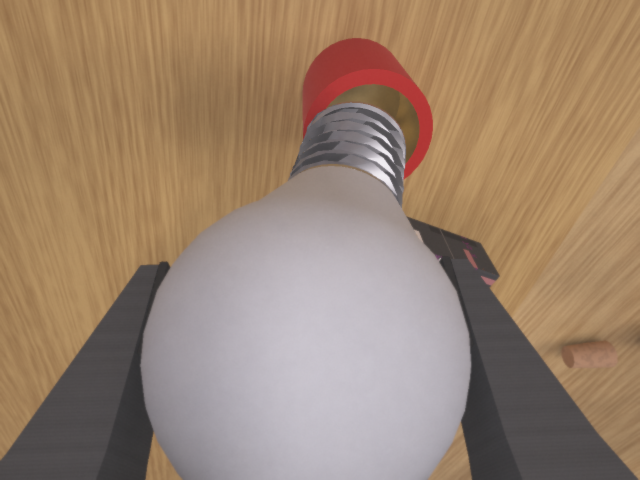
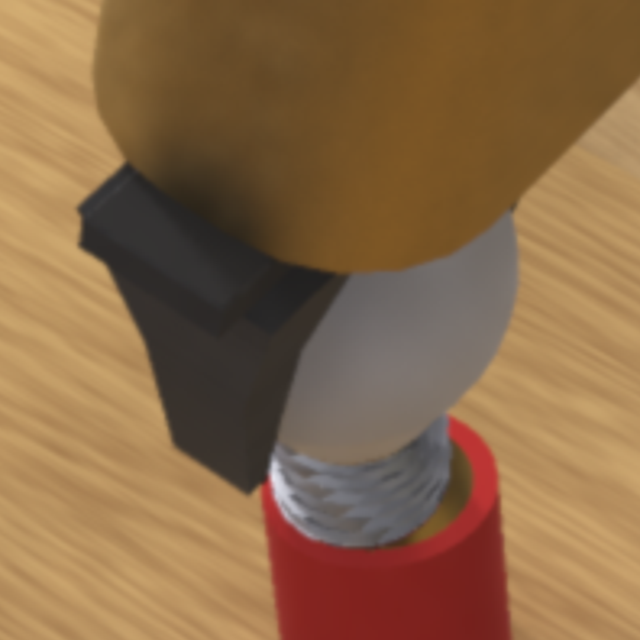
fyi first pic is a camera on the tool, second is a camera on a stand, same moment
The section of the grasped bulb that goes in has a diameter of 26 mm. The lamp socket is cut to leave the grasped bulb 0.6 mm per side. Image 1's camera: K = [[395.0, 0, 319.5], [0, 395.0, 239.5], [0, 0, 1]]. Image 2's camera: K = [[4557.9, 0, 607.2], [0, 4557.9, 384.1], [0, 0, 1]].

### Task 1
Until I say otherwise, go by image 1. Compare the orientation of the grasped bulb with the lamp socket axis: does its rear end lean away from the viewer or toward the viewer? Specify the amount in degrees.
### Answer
Away, 5°
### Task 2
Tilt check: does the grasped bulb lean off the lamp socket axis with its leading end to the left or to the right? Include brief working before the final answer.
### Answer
Leading end at [355, 146]
50 mm back along its center line: [315, 314]
If it were straight, that would be at [391, 284]
The difference has a component of 85.0 px to the left
At about 6.17 px/mm, that's 85.0 / 6.17 = 13.8 mm
Its rear end leans asin(13.8 / 50) = 16° that way, so its leading end points to the right
Final answer: Right
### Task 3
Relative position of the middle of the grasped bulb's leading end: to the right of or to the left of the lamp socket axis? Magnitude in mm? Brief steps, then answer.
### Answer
Leading end at [355, 146], lamp socket at [367, 137]
Gap along the axis ≈ 5.1 mm
Pushed straight in, it lands at [353, 137]
Its miss has a component of 14.0 px to the left
Scale that way ≈ 3.86 px/mm
Offset = 14.0 / 3.86 = 3.6 mm
Final answer: Left, 3.6 mm
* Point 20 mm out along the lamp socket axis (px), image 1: [379, 173]
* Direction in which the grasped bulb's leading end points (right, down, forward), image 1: [0.19, -0.73, 0.66]
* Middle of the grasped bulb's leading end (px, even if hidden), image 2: [362, 474]
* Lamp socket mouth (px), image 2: [379, 483]
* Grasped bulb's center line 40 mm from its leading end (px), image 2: [342, 327]
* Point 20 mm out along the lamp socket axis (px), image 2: [368, 380]
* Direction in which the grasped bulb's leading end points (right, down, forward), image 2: [0.02, 0.51, 0.86]
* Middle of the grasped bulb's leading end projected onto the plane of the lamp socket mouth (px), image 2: [364, 500]
